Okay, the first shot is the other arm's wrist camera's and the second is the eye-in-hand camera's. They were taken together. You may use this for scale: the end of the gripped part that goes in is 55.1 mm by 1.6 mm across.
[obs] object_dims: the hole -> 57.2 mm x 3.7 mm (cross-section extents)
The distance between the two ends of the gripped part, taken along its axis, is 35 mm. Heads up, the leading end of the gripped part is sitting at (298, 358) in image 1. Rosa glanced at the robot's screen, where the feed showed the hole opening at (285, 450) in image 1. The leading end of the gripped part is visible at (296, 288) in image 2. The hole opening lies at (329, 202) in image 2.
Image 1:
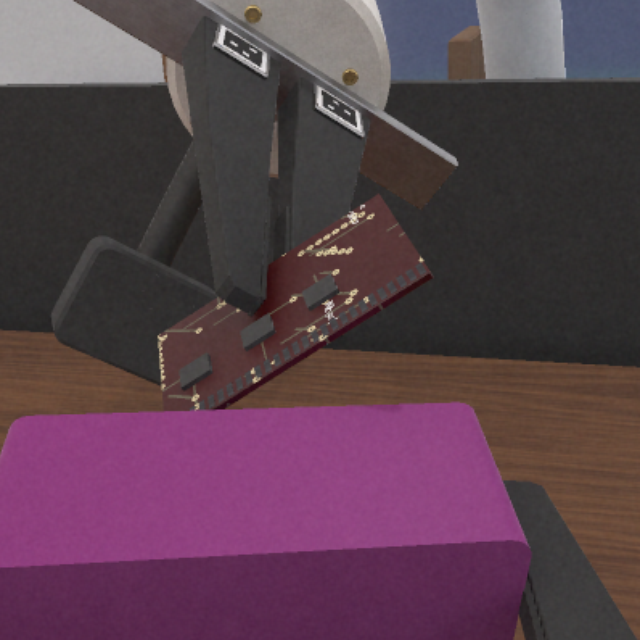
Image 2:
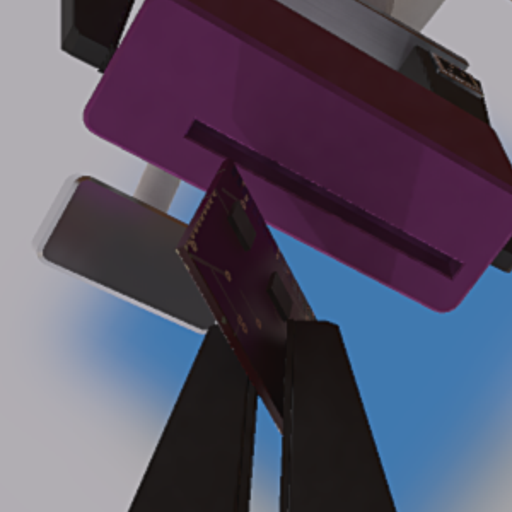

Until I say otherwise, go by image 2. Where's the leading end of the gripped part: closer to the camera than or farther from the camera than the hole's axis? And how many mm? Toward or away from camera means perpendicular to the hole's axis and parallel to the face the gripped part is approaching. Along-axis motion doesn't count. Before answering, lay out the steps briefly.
Image 2: leading end at (296, 288), hole at (329, 202)
Image 1: leading end at (298, 358), hole at (285, 450)
Let g be the gap along the axis, d the offset away from image 2's camera, and s the offset to the right in image 2
s ≈ -5.8 mm
In image 2 it looks 15.4 mm out along the axis: 0.45 g + 0.89 d + 0.03 s = 15.4
In image 1 it looks 15.5 mm out along the axis: 0.64 g + 0.63 d - 0.45 s = 15.5
Solving: g = 5.8 mm, d = 14.6 mm
Answer: farther, 14.6 mm
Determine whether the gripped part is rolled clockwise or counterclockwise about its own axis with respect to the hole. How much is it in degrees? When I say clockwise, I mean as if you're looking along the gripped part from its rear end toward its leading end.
clockwise, 33°
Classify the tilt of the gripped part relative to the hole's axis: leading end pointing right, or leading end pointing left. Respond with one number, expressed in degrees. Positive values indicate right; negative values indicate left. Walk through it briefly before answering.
Leading end at (296, 288)
30 mm back along its center line: (273, 384)
If it were straight, that would be at (292, 394)
The difference has a component of 18.6 px left
At about 6.63 px/mm, that's 18.6 / 6.63 = 2.8 mm
Its rear end leans asin(2.8 / 30) = 5° that way, so its leading end points right
Answer: 5
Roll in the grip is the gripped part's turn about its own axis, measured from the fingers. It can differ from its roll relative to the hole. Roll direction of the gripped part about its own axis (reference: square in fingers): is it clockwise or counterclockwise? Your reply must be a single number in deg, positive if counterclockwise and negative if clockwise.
26
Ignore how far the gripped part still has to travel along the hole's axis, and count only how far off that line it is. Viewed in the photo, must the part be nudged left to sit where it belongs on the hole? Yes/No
No
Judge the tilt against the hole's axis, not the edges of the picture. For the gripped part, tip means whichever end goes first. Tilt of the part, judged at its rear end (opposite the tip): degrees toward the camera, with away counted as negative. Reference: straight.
3°
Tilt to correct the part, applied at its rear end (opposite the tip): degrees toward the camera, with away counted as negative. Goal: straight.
-3°
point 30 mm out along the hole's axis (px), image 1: (277, 357)
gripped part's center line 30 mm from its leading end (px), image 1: (272, 278)
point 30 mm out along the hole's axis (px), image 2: (331, 290)
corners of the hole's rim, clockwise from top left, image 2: (195, 119), (463, 264), (452, 278), (185, 136)
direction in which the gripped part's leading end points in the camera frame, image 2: [0.03, -0.31, 0.95]
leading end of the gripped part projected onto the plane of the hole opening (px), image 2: (297, 271)
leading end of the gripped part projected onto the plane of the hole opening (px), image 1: (300, 378)
